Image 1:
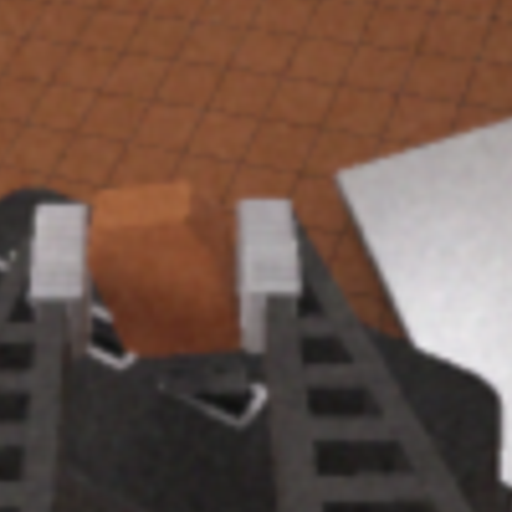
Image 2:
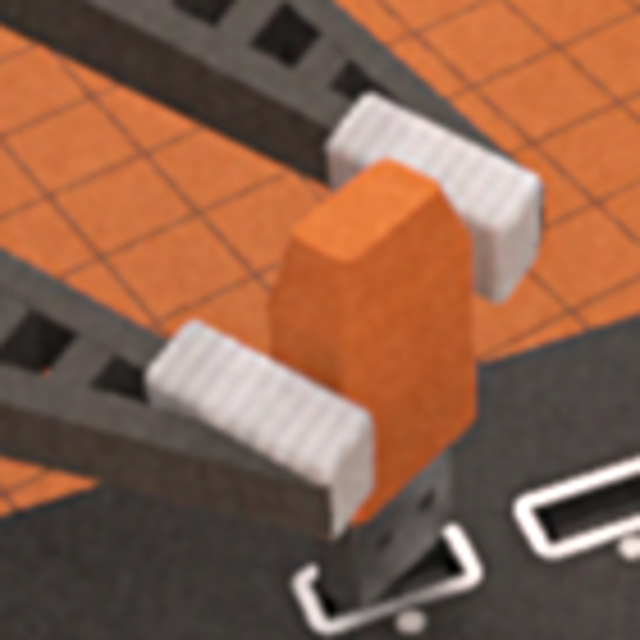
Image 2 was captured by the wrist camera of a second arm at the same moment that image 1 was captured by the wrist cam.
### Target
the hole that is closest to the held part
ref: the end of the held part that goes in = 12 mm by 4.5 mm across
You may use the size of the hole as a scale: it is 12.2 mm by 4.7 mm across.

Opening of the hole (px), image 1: (211, 388)
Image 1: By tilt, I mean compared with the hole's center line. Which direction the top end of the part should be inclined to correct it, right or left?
It should be inclined to the right.
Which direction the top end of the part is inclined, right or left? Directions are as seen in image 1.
It is inclined to the left.
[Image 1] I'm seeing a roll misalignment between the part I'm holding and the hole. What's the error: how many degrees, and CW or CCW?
30° CCW
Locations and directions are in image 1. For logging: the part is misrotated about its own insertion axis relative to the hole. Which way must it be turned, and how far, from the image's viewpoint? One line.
clockwise 30 degrees
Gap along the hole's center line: 2 mm
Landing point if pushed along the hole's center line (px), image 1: (211, 388)
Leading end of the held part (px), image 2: (385, 558)
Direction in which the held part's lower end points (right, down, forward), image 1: [0.25, 0.59, 0.77]
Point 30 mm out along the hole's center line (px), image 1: (171, 249)
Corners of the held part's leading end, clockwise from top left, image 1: (165, 366), (253, 361), (252, 391), (162, 395)
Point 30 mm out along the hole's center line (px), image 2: (365, 313)
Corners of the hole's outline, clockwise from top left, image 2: (306, 581), (447, 534), (469, 575), (326, 623)
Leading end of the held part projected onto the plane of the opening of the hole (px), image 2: (387, 577)
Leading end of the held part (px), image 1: (208, 378)
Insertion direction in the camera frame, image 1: [0.20, 0.61, 0.77]
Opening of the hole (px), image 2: (387, 578)
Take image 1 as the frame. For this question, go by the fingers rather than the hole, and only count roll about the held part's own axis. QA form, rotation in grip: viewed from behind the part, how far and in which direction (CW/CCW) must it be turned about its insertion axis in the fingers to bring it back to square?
5° CCW
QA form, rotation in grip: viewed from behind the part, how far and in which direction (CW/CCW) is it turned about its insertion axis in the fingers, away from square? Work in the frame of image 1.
5° CW
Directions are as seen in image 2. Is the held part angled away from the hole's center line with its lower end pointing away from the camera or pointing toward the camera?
Toward
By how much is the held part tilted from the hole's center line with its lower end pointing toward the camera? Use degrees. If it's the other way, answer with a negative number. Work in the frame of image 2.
3
